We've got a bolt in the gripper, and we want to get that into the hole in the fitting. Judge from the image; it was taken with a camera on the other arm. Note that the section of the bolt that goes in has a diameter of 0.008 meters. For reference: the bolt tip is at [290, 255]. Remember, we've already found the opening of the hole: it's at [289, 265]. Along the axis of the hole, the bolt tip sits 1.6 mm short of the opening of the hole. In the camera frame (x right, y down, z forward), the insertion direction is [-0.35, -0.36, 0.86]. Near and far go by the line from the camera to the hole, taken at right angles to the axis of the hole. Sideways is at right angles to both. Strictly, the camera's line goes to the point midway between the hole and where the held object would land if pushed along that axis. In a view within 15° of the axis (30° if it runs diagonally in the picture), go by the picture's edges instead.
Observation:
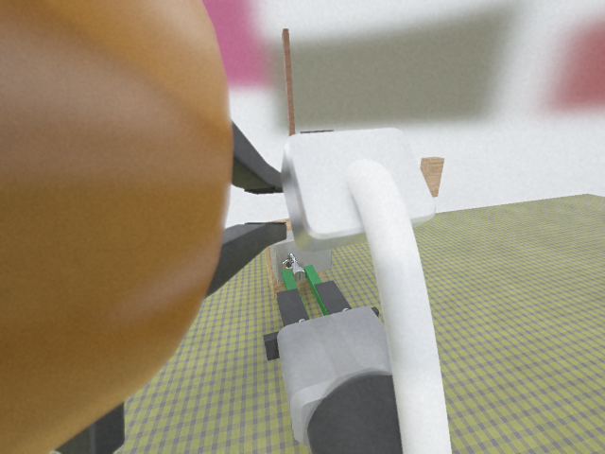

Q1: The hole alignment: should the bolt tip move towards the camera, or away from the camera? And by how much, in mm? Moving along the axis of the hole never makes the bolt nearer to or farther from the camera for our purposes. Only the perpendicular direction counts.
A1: 11.9 mm away
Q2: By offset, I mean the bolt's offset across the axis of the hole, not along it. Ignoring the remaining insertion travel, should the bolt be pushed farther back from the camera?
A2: Yes.
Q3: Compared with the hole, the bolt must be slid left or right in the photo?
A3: Left
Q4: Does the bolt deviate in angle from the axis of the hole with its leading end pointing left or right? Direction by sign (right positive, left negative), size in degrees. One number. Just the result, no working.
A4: 5
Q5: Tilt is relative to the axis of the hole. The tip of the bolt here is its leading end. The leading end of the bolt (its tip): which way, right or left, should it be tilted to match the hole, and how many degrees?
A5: Left, 5°
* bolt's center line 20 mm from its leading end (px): [294, 264]
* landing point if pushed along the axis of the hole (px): [290, 255]
